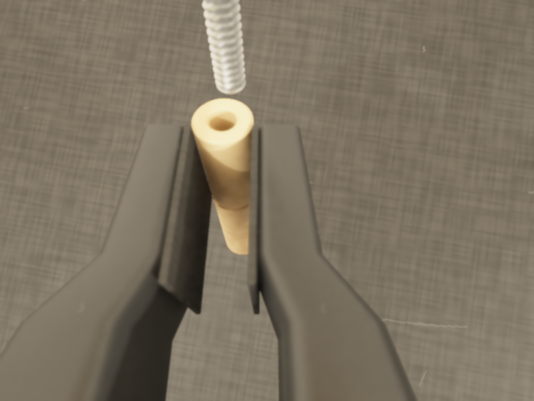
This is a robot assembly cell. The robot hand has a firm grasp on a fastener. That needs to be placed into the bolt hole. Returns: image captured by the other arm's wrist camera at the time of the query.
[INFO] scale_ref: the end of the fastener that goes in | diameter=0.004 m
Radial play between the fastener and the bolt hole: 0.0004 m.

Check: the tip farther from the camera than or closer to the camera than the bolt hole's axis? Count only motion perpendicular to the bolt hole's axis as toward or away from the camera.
closer
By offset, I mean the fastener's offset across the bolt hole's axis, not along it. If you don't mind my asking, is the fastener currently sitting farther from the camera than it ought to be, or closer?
closer
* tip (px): [231, 85]
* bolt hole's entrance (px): [222, 118]
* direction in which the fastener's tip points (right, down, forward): [0.00, 0.52, 0.86]
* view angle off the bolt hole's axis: 45°
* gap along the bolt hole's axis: 9 mm
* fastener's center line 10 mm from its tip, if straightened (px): [221, 9]
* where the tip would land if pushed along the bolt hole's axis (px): [236, 130]
